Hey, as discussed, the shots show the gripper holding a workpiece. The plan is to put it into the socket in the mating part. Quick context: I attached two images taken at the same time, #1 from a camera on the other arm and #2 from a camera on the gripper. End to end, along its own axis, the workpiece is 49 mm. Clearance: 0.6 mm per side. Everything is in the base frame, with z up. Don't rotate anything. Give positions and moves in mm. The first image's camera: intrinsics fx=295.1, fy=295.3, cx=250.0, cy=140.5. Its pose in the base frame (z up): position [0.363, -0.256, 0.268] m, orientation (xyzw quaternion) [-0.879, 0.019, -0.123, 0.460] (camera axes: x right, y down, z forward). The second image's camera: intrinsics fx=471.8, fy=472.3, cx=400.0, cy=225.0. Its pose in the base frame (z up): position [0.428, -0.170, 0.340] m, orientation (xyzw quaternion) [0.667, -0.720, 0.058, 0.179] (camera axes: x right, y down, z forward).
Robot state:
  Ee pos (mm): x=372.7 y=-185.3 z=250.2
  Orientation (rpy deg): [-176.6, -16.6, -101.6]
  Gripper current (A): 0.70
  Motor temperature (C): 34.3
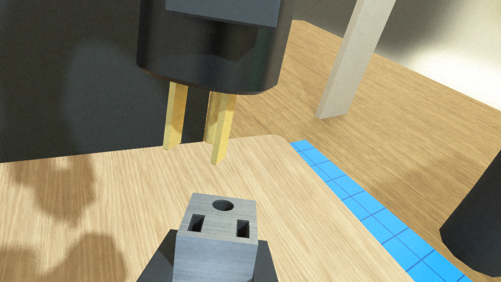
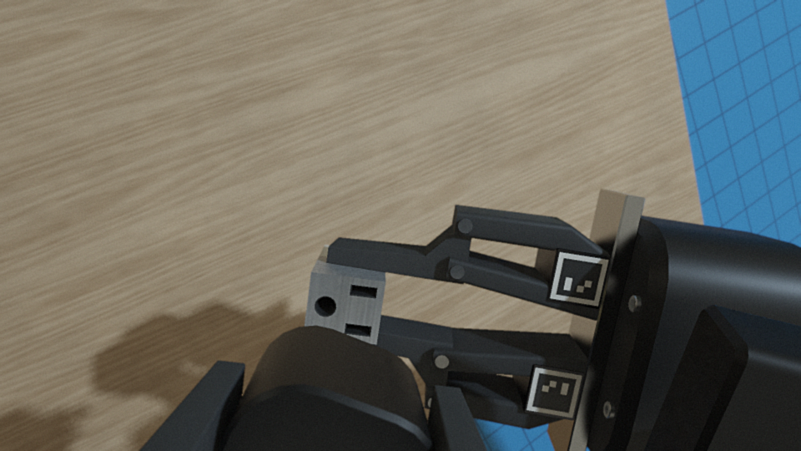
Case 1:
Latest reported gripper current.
0.70 A
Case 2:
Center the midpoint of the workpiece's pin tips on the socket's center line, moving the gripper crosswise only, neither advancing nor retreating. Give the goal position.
x=380.0 y=-186.1 z=250.4
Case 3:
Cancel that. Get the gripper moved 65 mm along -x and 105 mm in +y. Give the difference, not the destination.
x=-65.0 y=105.0 z=0.0
